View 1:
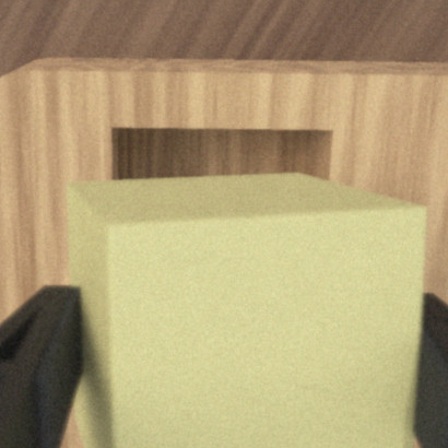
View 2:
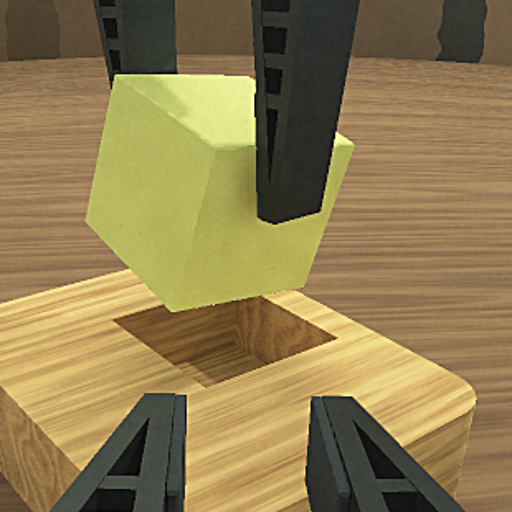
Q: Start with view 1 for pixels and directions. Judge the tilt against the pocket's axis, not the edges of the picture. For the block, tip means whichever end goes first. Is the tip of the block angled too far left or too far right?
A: Too far left
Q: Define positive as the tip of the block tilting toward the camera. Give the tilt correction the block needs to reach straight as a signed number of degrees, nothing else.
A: 4
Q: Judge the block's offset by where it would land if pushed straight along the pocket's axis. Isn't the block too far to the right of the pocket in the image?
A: No
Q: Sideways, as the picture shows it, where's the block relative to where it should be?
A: Too far left
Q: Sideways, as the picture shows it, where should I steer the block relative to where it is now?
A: Further right
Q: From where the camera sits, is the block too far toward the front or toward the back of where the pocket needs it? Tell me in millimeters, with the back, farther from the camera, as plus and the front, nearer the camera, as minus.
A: +3.3 mm
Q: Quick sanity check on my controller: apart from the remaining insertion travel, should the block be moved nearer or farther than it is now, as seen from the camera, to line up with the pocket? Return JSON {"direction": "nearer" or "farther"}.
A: {"direction": "nearer"}
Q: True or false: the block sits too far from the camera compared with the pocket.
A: True
